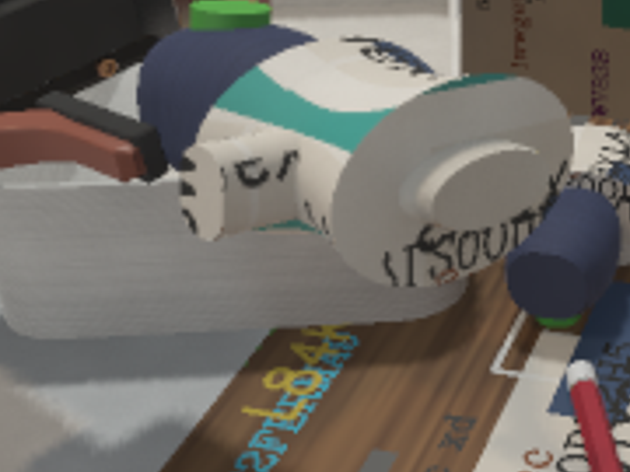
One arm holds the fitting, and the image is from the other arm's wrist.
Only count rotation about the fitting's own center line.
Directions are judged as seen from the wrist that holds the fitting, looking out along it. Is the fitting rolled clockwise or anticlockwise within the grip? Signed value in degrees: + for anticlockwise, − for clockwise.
17

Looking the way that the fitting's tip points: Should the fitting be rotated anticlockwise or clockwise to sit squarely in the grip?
clockwise

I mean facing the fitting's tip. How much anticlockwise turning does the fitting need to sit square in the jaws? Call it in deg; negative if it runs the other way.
17

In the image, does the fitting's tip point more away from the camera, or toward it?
toward

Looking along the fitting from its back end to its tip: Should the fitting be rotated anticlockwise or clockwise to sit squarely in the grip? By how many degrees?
clockwise, 17°
